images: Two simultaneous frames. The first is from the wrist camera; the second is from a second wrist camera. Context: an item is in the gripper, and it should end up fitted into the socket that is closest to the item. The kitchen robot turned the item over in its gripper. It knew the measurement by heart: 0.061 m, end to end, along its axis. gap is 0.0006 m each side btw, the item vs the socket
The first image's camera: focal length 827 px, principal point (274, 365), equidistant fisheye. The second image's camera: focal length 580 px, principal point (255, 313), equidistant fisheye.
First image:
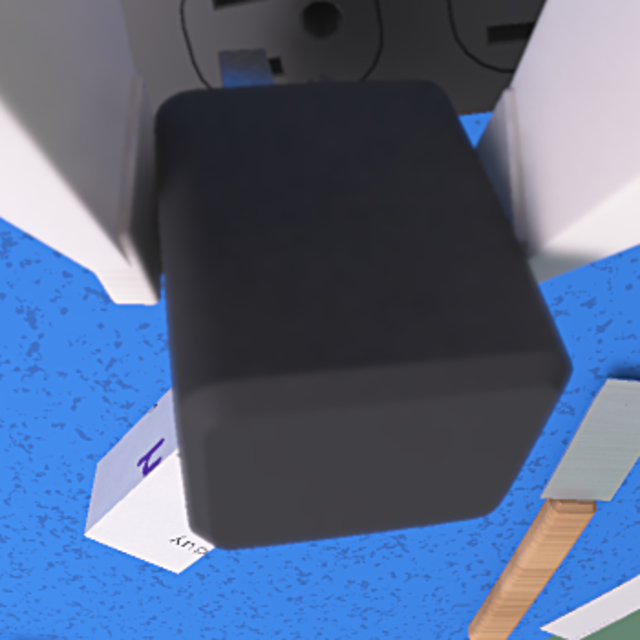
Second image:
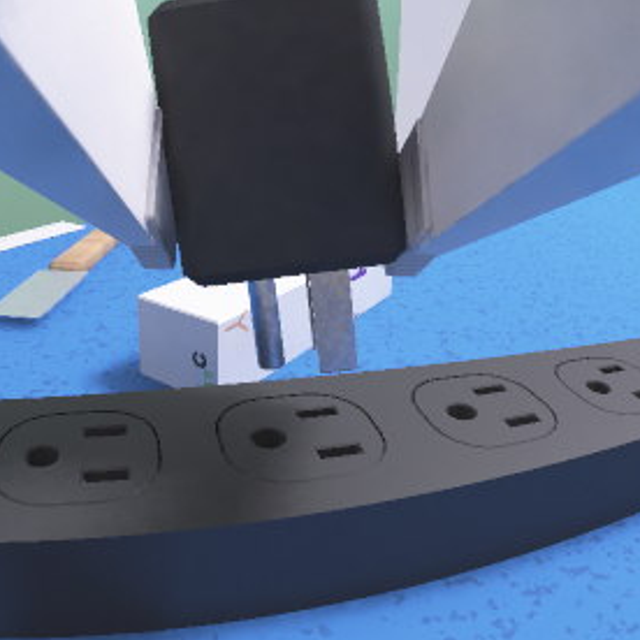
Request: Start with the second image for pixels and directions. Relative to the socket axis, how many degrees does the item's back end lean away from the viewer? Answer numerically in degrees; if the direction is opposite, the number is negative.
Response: 7
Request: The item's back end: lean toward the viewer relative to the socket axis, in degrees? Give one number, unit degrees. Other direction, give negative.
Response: -7
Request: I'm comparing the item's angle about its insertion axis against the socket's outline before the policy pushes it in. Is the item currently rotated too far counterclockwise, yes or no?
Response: No.
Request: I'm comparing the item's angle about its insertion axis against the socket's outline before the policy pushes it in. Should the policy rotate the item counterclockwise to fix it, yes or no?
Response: Yes.
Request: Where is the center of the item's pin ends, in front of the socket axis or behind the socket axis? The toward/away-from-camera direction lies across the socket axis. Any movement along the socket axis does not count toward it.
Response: Behind
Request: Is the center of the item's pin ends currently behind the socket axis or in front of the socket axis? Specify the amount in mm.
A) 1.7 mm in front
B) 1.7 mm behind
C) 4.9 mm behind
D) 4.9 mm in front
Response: C
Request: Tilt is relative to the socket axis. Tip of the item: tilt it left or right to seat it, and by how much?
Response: Left by 10°
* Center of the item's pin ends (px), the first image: (277, 89)
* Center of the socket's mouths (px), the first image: (282, 26)
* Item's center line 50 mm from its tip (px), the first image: (350, 380)
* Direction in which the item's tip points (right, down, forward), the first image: [-0.14, -0.80, 0.59]
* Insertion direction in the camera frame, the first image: [0.01, -0.71, 0.71]
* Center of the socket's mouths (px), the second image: (300, 433)
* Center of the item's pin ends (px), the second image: (305, 362)
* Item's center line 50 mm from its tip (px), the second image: (268, 71)
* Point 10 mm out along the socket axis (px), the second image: (303, 384)
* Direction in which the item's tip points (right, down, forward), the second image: [0.13, 0.96, 0.24]
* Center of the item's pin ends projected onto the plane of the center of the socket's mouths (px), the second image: (301, 418)
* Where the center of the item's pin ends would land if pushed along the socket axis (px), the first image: (278, 56)
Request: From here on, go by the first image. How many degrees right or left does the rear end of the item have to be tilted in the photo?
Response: 9° left.
